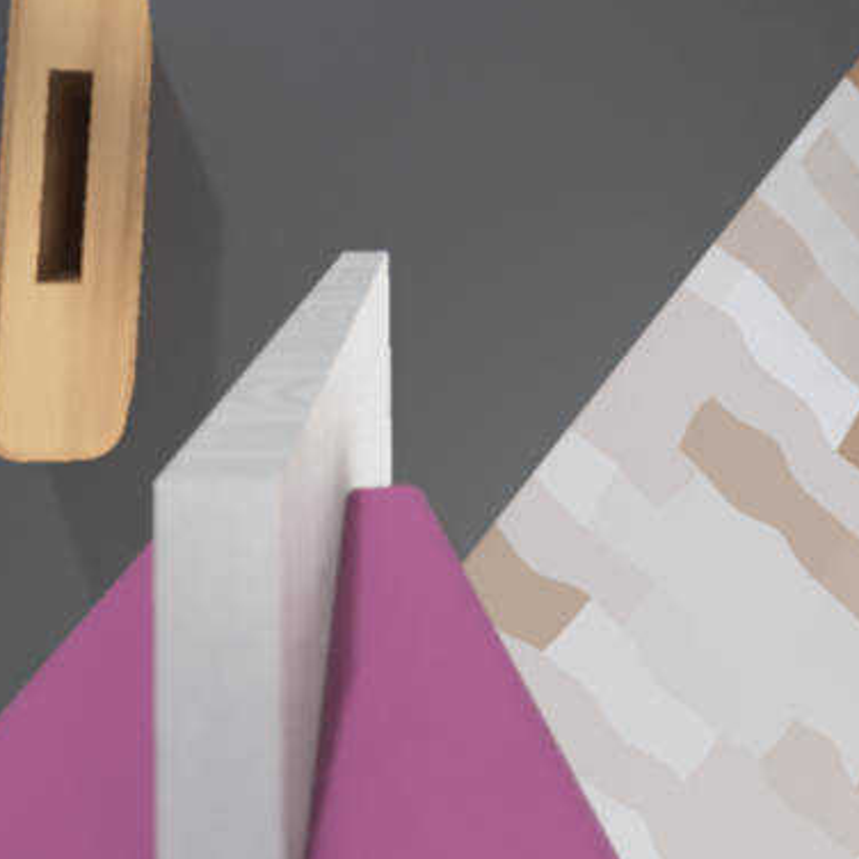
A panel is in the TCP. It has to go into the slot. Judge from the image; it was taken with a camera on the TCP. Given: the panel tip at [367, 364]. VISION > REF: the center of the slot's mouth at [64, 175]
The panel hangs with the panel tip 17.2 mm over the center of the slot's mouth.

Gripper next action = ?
Swing the panel's rear end 13 deg right and 4 deg up in the image, pivoting on its leading end. Twist it 3 deg clockwise, as seen from its rear end. Shift the panel 38 mm left and 23 mm up in the image. Then guide it straight in.
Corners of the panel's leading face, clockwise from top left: [343, 252], [387, 251], [391, 477], [347, 478]
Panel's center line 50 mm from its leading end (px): [326, 488]
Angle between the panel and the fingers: 21 deg
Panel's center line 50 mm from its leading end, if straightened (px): [464, 437]
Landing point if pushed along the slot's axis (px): [347, 349]
